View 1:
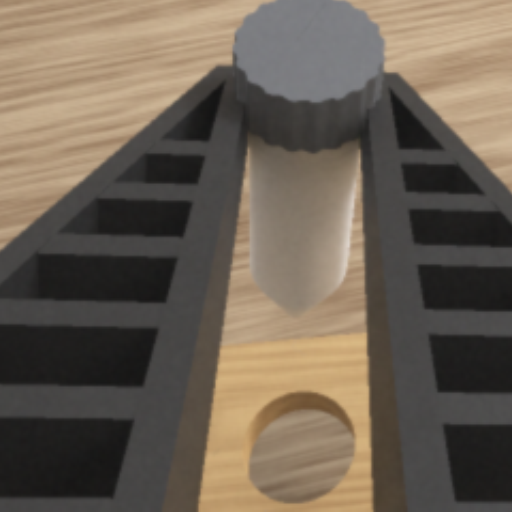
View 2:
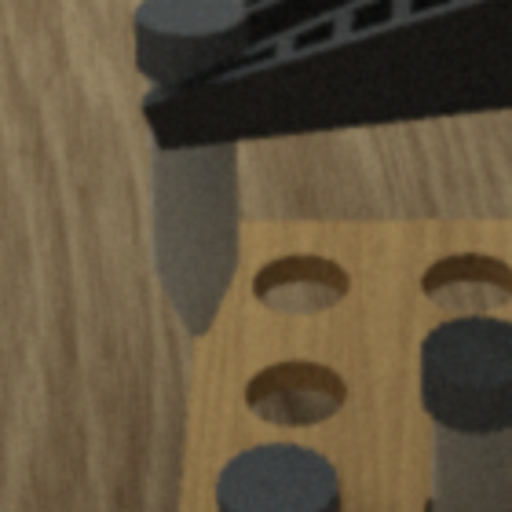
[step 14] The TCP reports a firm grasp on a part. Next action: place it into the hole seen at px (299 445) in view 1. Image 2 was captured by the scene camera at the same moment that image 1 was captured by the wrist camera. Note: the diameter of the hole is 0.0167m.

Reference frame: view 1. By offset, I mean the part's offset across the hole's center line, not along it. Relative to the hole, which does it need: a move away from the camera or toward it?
toward

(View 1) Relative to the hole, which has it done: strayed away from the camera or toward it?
away

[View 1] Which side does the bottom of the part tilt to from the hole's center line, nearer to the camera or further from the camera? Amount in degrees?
2° further

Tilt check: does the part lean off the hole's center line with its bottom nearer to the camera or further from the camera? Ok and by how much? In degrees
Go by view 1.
2° further

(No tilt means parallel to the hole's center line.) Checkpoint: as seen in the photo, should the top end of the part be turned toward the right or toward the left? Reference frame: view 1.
left

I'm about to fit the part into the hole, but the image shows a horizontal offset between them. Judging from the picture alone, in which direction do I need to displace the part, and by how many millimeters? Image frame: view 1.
Left, 4 mm.
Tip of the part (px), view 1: (296, 307)
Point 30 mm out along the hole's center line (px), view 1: (274, 341)
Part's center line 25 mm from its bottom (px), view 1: (301, 209)
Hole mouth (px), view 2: (295, 393)
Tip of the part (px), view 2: (197, 331)
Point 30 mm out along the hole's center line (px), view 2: (290, 243)
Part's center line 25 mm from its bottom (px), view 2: (194, 193)
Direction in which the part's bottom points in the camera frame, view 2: [0.00, 0.93, 0.37]
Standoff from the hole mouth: 12 mm
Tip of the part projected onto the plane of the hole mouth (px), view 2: (200, 390)
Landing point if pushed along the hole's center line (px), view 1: (304, 348)
